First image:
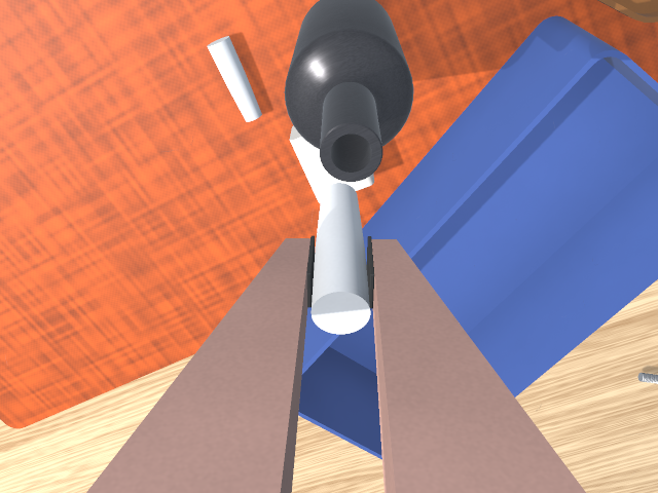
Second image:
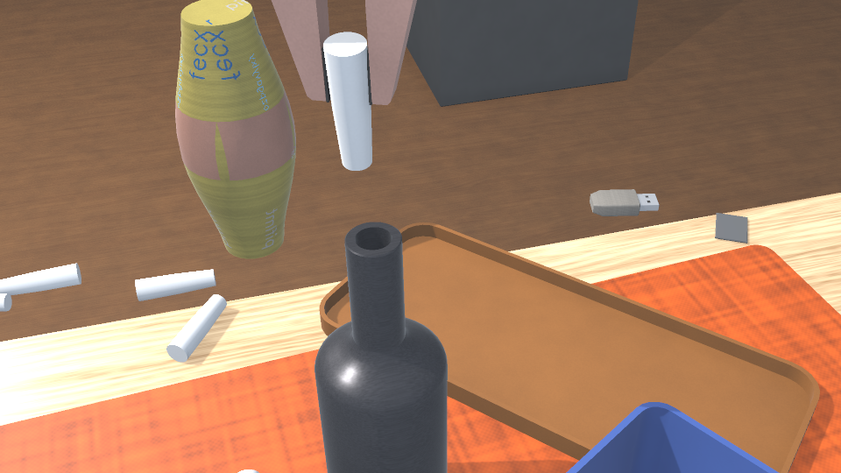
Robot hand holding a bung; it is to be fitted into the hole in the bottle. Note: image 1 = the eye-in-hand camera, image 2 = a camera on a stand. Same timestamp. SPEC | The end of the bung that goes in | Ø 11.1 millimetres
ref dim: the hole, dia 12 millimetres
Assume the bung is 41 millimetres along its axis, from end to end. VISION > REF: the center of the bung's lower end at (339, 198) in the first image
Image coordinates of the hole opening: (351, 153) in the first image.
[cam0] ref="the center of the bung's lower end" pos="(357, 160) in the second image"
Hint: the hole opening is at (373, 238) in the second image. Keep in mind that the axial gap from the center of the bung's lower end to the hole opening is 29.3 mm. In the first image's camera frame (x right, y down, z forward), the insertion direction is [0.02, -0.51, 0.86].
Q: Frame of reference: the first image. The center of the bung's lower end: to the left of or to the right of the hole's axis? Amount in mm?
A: 3.4 mm left
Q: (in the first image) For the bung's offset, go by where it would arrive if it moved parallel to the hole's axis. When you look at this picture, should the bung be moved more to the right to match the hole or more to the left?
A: right
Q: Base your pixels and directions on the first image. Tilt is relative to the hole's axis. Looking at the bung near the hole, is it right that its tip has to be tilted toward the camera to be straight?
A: No
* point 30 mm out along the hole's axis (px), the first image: (353, 198)
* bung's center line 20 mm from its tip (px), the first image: (339, 247)
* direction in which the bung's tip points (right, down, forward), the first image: [0.01, -0.62, 0.79]
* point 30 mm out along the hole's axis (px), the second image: (368, 159)
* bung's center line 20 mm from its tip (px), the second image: (351, 107)
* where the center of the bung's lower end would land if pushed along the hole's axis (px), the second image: (362, 237)
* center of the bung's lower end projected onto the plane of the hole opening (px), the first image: (339, 154)
